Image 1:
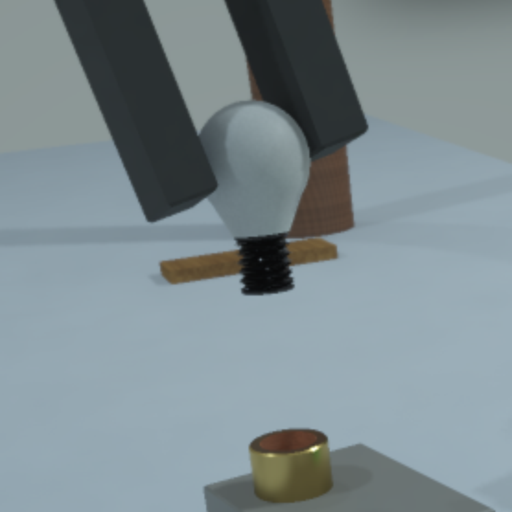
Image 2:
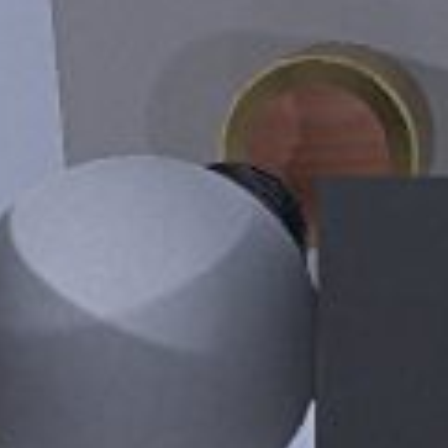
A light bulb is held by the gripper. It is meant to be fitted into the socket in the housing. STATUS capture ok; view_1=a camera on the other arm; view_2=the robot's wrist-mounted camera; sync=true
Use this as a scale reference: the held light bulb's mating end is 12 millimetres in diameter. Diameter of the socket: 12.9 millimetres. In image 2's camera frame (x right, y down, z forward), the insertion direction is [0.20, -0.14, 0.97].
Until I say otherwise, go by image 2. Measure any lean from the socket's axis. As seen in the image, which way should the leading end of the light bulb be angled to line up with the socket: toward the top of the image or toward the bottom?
bottom
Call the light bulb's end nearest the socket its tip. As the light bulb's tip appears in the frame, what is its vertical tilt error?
Tip tilted up
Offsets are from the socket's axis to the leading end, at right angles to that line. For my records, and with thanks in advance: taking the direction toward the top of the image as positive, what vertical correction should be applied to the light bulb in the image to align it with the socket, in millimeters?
+1 mm
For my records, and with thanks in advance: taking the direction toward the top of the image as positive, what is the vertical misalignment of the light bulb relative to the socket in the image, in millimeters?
-1 mm
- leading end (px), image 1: (268, 291)
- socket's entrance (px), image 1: (288, 440)
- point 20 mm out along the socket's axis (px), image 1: (277, 354)
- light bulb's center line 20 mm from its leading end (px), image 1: (256, 194)
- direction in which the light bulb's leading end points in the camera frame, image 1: [0.10, 0.94, 0.34]
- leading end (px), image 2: (235, 234)
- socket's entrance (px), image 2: (317, 155)
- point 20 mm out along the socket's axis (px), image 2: (272, 193)
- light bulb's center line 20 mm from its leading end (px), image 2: (163, 312)
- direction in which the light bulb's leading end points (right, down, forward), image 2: [0.22, -0.21, 0.95]
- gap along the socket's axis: 34 mm
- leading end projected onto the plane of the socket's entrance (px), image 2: (317, 165)
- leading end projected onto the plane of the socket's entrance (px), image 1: (286, 439)
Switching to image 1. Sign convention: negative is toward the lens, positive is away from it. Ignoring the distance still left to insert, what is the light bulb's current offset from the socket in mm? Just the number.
1
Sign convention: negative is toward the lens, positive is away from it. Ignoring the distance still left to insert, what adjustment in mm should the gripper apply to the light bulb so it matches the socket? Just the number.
-1
